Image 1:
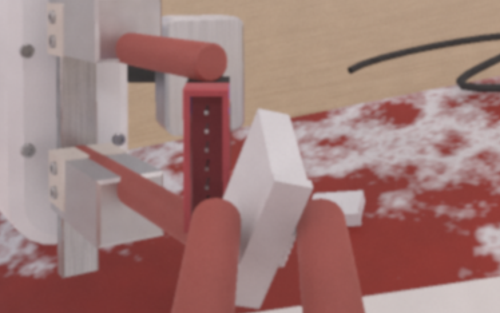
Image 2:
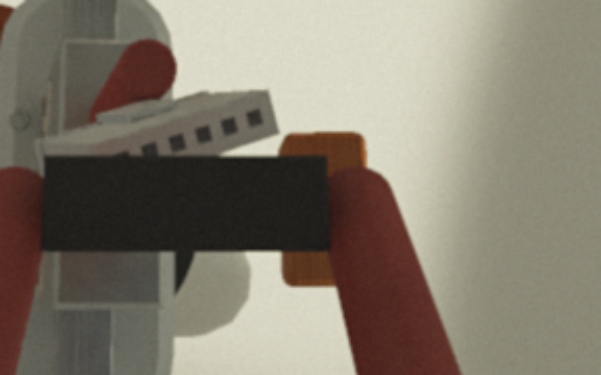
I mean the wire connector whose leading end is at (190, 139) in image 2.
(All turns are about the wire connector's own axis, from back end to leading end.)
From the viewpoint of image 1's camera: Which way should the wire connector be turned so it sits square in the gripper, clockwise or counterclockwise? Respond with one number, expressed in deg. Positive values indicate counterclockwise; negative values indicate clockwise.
+19.0
